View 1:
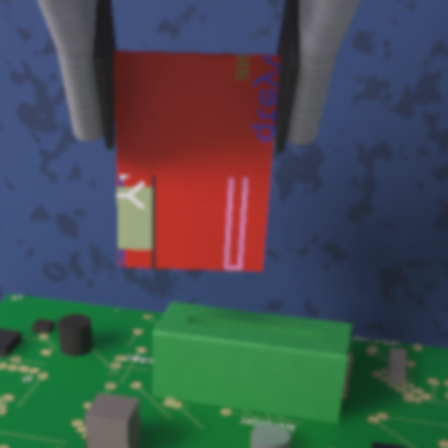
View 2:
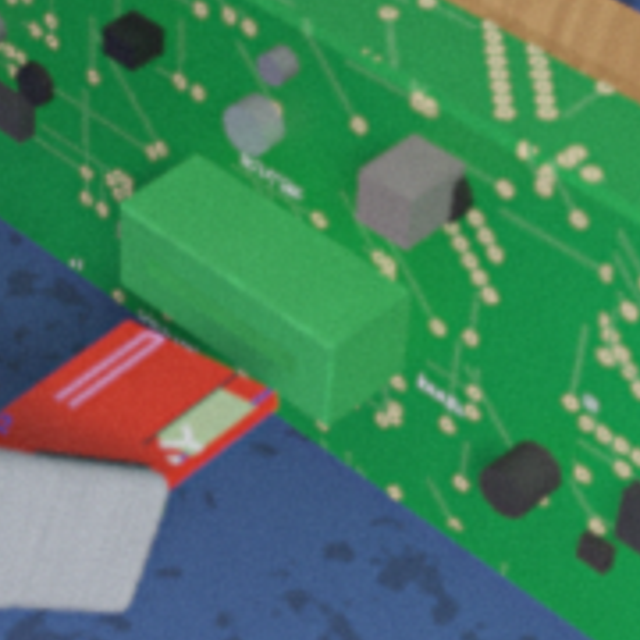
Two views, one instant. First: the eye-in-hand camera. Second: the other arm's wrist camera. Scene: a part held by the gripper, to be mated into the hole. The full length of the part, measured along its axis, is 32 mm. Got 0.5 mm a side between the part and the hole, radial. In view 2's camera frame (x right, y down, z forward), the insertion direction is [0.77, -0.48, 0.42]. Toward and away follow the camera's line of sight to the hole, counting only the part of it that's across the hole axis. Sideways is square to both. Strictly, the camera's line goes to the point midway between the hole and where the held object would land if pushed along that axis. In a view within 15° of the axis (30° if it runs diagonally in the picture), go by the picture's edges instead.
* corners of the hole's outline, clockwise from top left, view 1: (191, 315), (322, 332), (320, 339), (187, 322)
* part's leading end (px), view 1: (190, 267)
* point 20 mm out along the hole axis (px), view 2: (100, 395)
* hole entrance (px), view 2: (219, 314)
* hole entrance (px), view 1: (254, 327)

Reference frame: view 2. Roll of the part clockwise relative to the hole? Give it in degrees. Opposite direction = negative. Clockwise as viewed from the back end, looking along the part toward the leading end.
-13

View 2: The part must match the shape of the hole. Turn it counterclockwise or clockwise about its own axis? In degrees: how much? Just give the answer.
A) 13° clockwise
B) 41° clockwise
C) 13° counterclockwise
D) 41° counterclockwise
A

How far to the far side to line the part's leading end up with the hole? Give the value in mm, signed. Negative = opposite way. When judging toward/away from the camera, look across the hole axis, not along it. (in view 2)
13.2

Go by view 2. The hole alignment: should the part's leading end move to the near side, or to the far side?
far side
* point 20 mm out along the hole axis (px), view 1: (262, 220)
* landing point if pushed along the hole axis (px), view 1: (189, 341)
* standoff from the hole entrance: 13.8 mm
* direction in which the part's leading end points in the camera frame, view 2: [0.76, -0.52, 0.39]
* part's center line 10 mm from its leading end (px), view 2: (139, 407)
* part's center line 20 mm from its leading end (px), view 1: (194, 141)
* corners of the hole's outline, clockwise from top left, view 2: (148, 255), (295, 357), (294, 375), (148, 273)
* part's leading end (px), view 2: (201, 361)

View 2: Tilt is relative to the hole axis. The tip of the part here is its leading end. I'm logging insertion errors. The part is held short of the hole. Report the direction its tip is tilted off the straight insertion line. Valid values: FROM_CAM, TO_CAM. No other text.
TO_CAM

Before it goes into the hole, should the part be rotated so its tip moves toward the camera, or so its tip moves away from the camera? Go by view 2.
It should be rotated so its tip moves away from the camera.
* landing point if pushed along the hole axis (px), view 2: (285, 303)

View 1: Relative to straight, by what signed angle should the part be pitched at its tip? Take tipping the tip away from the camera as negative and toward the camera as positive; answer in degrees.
-3°

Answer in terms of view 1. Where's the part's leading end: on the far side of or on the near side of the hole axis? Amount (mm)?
6.9 mm to the near side
